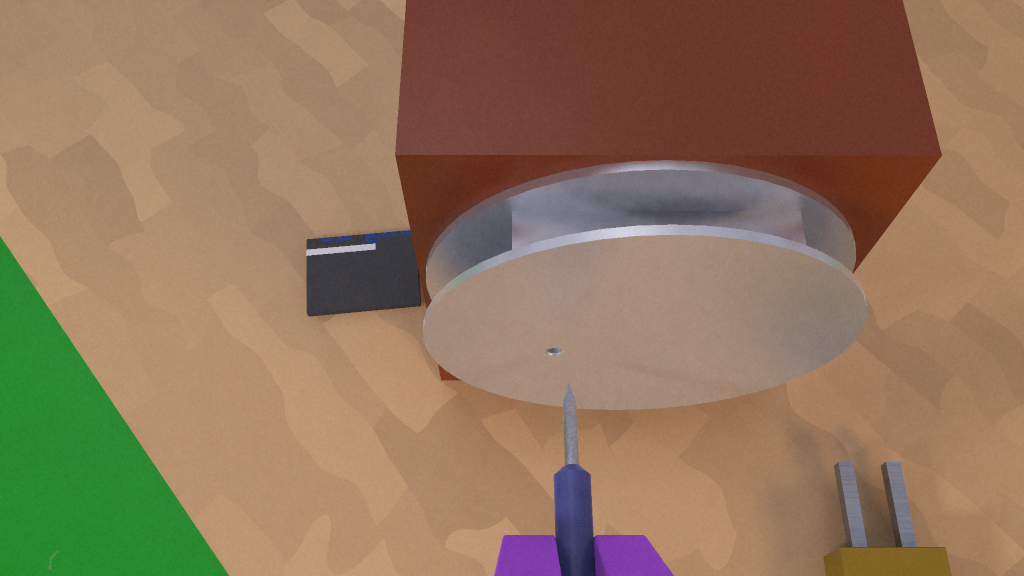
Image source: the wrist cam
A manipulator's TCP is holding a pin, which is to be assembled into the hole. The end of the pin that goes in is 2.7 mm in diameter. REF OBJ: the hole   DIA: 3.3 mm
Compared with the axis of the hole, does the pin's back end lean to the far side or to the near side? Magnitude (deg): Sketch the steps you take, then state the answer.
If it were straight, the pin would be seen about 70° from end-on
It's seen about 64° from end-on
Its back end leans 70 - 64 = 6° to the near side, so its tip points to the far side
Answer: near side, 6 deg
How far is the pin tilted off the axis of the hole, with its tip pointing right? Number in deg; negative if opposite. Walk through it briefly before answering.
Tip at (568,384)
30 mm back along its center line: (574,529)
If it were straight, that would be at (572,533)
The difference has a component of 1.2 px right
At about 5.32 px/mm, that's 1.2 / 5.32 = 0.2 mm
Its back end leans asin(0.2 / 30) = 0° that way
Answer: 0
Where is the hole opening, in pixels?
(554,351)
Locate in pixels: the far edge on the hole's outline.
(554,354)
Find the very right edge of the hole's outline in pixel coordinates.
(562,351)
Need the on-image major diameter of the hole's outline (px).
16 px
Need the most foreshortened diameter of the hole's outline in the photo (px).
6 px
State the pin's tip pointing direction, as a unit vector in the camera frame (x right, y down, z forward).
[0.00, -0.85, 0.53]
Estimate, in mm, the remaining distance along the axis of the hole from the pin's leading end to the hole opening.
7.6 mm
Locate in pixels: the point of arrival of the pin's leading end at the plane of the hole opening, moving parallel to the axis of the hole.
(567,349)
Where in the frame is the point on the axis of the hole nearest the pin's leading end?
(554,386)
